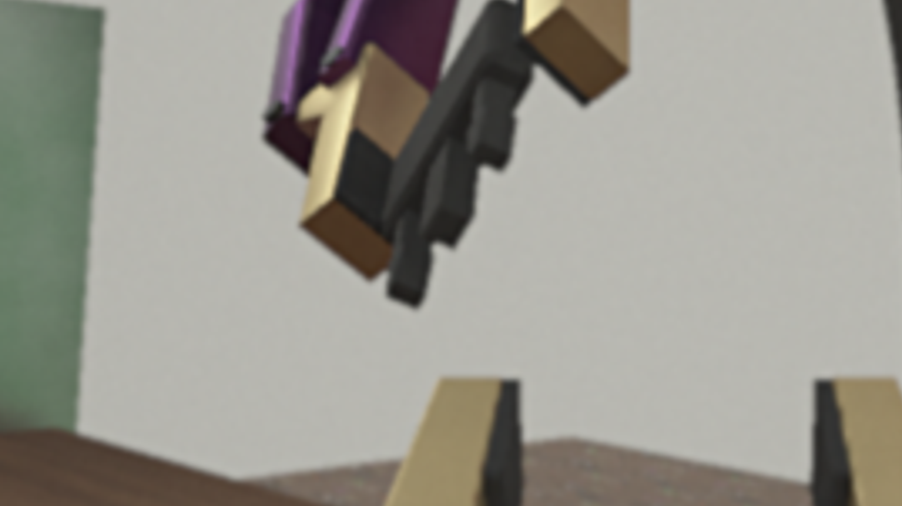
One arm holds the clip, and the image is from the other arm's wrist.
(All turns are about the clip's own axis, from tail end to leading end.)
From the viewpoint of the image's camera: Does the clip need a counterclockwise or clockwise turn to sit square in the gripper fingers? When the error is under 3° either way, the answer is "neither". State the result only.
Clockwise
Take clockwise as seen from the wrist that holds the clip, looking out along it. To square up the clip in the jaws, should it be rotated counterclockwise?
Yes
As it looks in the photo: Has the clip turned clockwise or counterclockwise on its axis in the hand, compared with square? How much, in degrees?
Counterclockwise, 18°
